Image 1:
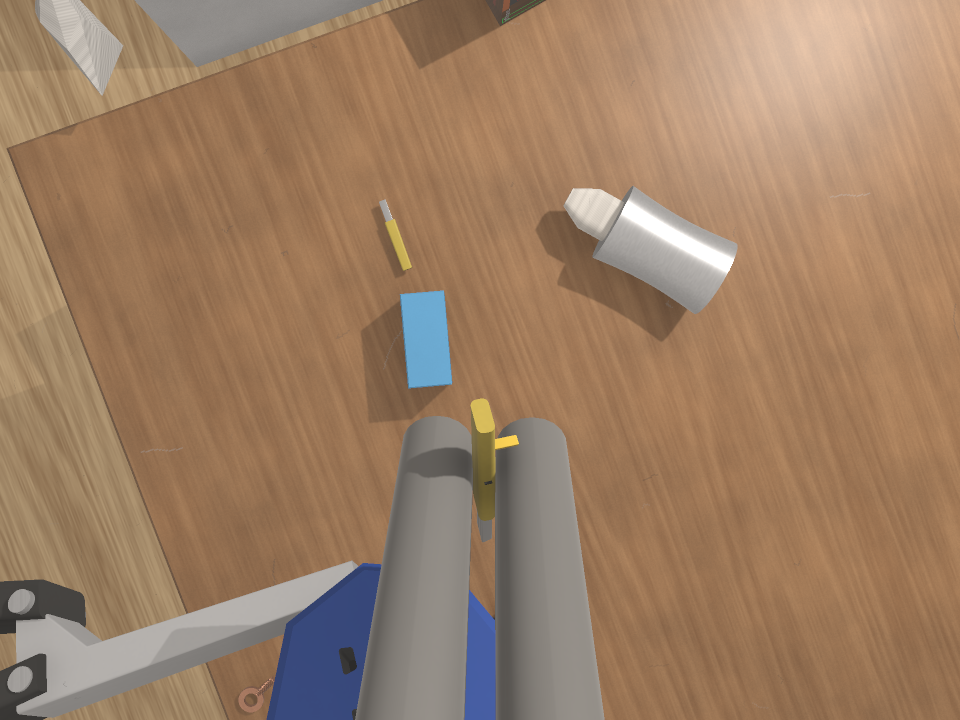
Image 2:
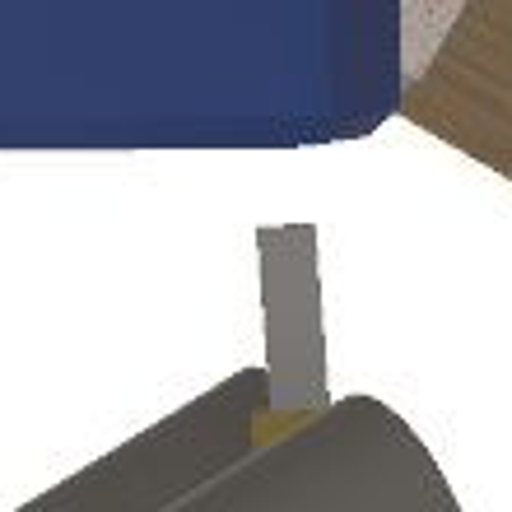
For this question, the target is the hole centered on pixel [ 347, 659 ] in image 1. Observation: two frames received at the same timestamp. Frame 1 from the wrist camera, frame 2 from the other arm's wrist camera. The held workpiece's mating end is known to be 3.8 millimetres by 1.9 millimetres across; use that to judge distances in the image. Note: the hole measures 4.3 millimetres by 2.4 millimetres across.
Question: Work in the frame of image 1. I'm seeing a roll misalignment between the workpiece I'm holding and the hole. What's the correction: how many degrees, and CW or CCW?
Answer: 5° CCW
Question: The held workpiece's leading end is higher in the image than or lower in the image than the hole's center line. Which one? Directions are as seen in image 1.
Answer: Higher
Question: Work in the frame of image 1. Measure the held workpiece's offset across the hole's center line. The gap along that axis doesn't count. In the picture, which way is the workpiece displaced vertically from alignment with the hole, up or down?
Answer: Up
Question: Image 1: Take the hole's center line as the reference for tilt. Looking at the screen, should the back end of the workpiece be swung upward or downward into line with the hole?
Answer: downward
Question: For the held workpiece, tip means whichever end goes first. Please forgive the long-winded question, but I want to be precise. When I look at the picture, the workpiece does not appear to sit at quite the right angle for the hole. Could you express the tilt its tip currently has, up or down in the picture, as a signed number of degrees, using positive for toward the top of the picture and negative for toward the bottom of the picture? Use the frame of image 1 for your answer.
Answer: -4°
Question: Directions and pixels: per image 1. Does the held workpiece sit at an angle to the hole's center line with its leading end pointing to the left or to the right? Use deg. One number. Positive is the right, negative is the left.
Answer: 1
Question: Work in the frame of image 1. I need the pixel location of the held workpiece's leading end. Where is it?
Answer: (484, 531)
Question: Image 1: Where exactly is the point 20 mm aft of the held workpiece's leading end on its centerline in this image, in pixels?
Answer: (483, 478)
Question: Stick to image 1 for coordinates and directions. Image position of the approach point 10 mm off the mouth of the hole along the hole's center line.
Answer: (338, 648)
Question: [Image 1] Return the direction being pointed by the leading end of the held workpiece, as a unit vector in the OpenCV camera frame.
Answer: [0.01, 0.58, 0.82]
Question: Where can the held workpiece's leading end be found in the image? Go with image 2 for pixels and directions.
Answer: (283, 225)
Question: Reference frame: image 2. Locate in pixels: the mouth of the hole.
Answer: (131, 140)
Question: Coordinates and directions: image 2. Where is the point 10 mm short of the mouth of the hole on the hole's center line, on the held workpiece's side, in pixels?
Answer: (132, 327)
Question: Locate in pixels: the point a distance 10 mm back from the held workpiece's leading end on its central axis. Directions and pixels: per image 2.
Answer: (296, 386)
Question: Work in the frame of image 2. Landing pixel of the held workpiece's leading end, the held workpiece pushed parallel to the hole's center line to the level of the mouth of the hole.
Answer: (282, 122)
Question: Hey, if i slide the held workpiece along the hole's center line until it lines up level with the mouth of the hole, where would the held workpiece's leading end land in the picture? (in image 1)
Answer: (484, 543)
